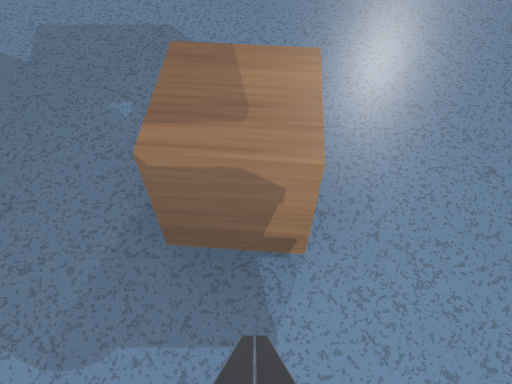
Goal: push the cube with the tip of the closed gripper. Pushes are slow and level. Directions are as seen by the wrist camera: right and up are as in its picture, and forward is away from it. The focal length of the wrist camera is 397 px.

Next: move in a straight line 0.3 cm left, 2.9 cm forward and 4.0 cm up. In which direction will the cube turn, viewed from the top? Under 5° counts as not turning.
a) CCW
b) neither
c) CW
b

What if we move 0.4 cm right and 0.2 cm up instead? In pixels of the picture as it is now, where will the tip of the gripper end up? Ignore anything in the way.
[271, 357]
